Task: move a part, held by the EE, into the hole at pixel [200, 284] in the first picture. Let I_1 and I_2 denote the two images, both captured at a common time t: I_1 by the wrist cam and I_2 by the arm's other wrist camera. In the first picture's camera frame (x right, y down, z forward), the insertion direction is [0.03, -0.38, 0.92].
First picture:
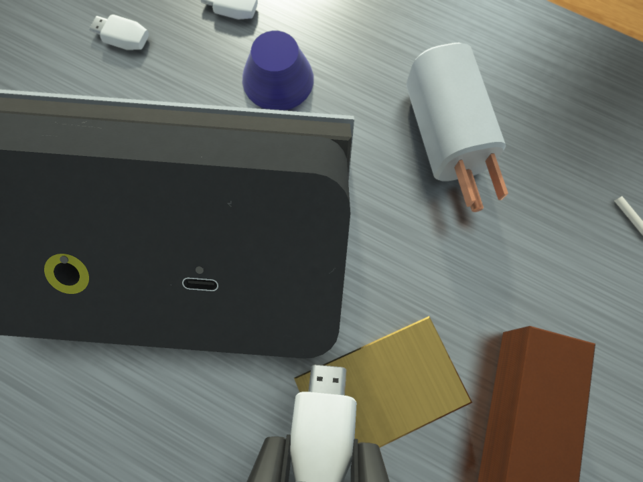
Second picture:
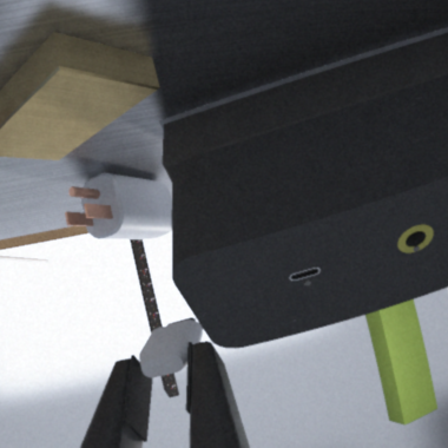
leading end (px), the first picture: [328, 367]
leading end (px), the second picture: [181, 323]
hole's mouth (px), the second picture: [304, 274]
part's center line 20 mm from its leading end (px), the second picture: [166, 356]
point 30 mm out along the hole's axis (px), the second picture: [325, 364]
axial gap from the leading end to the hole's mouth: 14.7 mm
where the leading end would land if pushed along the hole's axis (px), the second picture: [181, 281]
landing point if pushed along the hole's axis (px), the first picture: [330, 332]
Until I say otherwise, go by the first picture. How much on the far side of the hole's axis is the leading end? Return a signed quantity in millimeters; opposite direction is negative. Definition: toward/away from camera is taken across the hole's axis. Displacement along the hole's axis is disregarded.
4.4
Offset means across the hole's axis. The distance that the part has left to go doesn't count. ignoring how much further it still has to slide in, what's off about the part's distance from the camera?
it's too far
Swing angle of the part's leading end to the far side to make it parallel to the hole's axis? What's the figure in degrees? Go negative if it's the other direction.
34
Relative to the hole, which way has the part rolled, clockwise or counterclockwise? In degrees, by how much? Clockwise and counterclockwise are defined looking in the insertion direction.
counterclockwise, 2 deg
